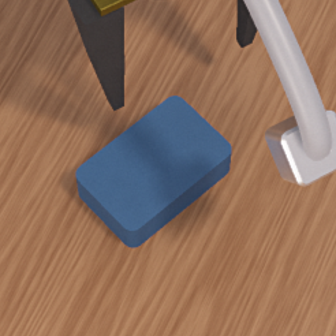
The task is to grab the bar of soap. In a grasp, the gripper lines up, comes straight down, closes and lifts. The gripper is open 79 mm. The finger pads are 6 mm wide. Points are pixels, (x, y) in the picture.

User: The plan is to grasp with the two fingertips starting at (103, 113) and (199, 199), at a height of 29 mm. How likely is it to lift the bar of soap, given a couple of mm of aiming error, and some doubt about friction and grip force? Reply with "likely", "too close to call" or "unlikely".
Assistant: unlikely
